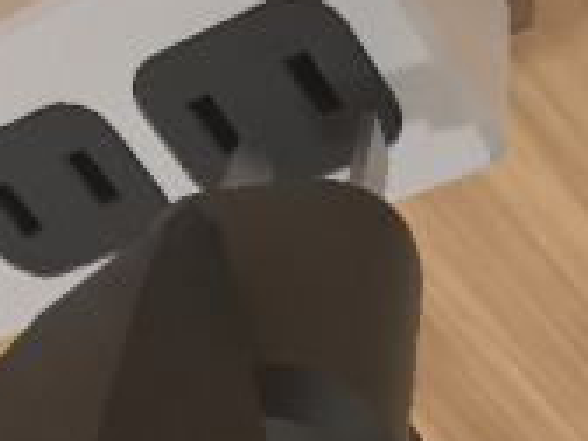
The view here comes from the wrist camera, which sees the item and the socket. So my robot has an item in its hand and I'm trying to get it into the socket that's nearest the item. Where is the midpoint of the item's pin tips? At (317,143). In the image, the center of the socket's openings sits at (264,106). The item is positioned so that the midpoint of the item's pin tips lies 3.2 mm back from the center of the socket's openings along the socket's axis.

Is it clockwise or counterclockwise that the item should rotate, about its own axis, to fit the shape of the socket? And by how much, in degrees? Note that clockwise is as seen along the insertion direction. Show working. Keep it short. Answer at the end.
Across its tip, its midline runs from (253,150) to (383,134)
Matched to the socket, that would run from (261,166) to (376,118)
So it's rolled about 17° clockwise
Answer: 17 degrees counterclockwise

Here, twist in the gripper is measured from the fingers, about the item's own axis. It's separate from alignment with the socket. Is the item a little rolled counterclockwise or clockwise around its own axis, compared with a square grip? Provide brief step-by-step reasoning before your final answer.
Across its tip, its midline runs from (253,150) to (383,134)
Square in the fingers, that would run from (266,172) to (371,111)
So it's rolled about 24° clockwise
Answer: clockwise

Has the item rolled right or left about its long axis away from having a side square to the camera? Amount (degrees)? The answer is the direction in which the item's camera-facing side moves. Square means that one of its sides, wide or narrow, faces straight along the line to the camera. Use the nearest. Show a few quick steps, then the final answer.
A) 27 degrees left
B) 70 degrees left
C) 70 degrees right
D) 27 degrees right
Across its tip, its midline runs from (253,150) to (383,134)
Square to the camera, that would run from (252,124) to (383,162)
So it's rolled about 27° left
Answer: A

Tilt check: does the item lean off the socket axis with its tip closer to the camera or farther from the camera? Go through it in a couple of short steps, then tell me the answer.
If it were straight, the item would be seen about 38° from end-on
It's seen about 34° from end-on
Its tail end leans 38 - 34 = 4° closer to the camera, so its tip points farther from the camera
Answer: farther

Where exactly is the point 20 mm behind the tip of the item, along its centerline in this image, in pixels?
(282,267)

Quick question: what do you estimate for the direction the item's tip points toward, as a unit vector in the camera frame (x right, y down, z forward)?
[0.20, -0.45, 0.87]

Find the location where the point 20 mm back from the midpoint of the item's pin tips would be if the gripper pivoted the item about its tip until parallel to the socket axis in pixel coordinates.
(279,276)

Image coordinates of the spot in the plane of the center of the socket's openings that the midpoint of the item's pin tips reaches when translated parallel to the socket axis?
(322,125)

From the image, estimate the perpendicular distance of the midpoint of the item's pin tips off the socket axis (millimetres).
6.6
